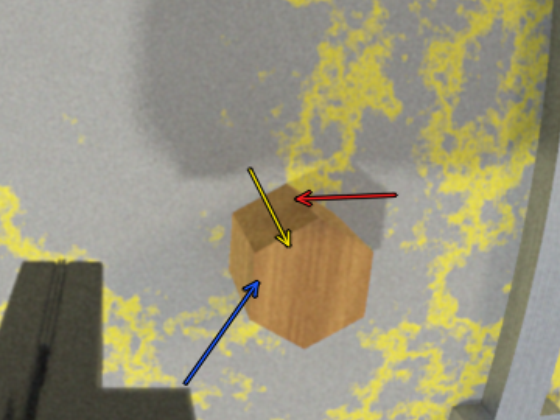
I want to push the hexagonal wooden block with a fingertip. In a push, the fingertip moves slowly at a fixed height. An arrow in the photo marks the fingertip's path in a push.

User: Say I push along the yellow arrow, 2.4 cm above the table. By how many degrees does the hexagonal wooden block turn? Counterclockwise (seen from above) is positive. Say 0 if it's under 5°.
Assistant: 0

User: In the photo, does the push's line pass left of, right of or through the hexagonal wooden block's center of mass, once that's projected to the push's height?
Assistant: Through it

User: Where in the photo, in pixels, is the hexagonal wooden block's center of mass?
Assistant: (295, 262)

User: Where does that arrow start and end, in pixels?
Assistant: From (250, 169) to (288, 245)
